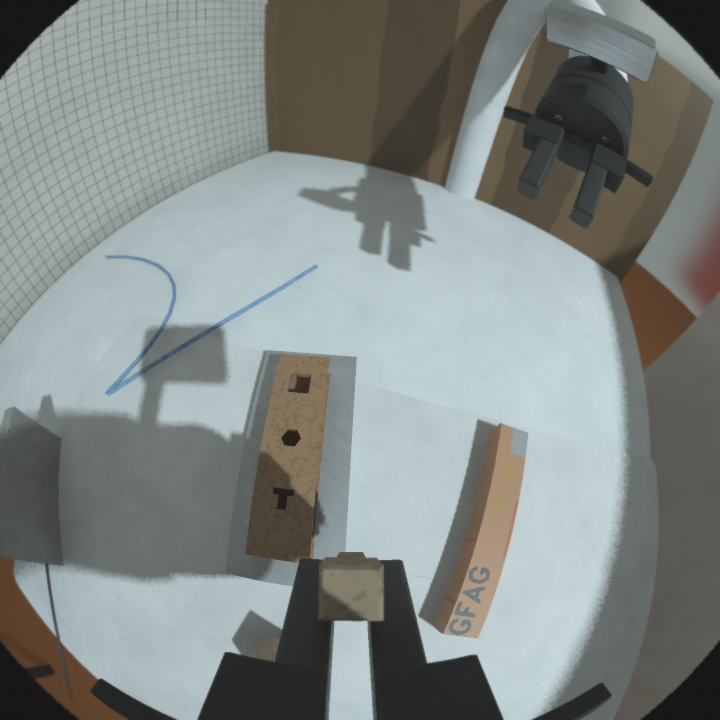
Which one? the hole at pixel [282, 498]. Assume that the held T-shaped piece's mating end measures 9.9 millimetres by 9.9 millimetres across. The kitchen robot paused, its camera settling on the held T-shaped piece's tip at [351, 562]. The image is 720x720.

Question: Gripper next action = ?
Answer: Swing the held T-shaped piece's back end 3° to the right, pivoting on its leading end. Turn it 2° clockwise, as seen from its back end. Shift the held T-shaped piece 32 mm to the left and 28 mm toward the top of the picture. Then slide it straight in.
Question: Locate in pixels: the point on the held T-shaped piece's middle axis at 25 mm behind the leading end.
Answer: [351, 570]
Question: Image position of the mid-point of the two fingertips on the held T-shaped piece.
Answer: [351, 572]
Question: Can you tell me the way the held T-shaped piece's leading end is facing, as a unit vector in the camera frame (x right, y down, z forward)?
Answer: [-0.03, 0.56, 0.83]
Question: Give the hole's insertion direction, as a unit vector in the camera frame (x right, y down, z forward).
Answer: [-0.07, 0.56, 0.82]
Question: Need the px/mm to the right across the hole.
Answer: 2.1
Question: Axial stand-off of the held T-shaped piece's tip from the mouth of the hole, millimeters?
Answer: Hard to tell from nearly end-on: about 0 to 10 mm. A side view would settle it.
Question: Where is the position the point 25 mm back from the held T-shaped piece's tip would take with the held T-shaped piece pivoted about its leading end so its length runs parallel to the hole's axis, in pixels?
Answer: [354, 570]
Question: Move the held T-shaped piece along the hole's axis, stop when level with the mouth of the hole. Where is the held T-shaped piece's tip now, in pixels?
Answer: [350, 561]
